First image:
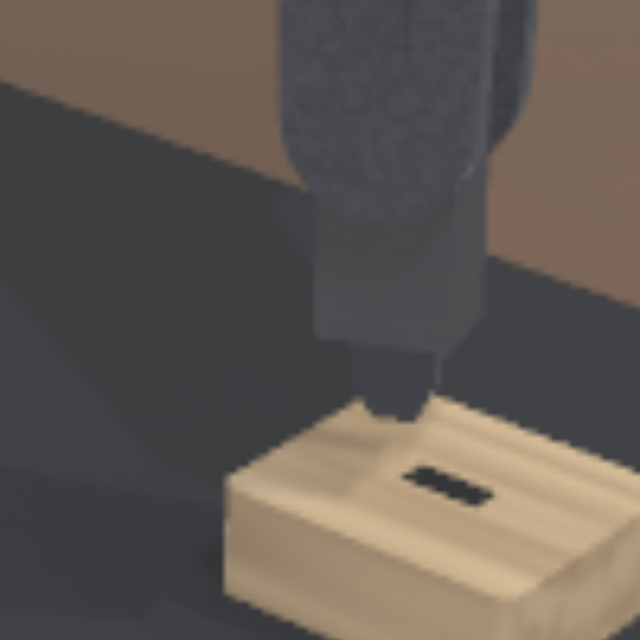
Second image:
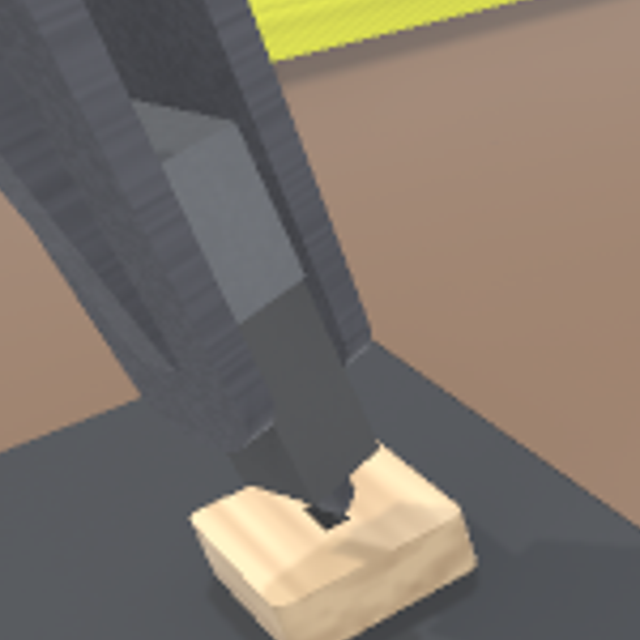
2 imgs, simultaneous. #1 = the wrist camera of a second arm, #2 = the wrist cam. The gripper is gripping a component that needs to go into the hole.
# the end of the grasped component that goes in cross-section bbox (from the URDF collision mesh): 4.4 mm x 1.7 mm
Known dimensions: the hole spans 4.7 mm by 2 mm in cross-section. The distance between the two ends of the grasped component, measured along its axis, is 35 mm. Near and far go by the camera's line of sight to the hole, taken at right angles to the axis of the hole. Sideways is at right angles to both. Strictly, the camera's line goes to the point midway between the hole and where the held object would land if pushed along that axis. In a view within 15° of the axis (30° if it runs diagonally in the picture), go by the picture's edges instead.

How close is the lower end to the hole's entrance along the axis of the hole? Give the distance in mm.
3 mm
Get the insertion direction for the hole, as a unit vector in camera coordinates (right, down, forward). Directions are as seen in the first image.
[-0.04, 0.97, 0.23]
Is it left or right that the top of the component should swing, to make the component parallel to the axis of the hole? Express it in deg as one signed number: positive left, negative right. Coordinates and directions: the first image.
-1
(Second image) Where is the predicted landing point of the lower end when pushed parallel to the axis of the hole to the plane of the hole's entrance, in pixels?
[343, 531]
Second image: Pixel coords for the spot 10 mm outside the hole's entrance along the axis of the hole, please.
[289, 416]
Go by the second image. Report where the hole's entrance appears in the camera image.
[326, 513]
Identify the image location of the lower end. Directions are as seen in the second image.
[334, 508]
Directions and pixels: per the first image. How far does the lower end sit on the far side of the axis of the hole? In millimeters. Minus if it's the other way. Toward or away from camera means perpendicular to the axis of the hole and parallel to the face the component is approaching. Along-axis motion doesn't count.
2
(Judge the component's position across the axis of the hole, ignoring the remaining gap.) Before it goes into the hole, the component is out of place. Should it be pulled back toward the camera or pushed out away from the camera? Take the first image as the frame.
Pulled back
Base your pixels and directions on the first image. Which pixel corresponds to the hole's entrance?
[448, 485]
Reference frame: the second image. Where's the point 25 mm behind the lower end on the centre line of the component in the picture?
[207, 257]
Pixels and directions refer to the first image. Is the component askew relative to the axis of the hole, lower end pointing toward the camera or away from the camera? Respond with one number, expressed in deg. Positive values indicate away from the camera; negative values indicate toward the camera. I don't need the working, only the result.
-7
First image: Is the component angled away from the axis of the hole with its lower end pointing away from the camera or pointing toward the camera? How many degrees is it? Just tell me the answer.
toward, 7 degrees
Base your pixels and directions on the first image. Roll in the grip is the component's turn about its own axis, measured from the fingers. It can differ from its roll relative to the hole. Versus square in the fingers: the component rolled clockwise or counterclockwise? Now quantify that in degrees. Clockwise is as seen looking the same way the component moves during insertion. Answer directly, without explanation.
0 degrees
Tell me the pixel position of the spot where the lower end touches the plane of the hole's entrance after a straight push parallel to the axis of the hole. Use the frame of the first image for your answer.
[393, 462]
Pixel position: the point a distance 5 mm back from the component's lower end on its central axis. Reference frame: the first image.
[398, 321]
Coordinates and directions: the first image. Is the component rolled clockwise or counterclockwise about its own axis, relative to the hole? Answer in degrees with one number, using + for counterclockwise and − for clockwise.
20
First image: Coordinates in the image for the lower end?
[395, 417]
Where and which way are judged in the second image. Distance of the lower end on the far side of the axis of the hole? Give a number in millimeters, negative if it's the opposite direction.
-3
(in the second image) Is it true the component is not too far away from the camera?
Yes
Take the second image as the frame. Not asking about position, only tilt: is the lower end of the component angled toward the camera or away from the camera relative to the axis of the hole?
away
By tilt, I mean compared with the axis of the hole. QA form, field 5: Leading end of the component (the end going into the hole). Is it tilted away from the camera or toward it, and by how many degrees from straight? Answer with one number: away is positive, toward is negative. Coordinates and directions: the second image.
6°
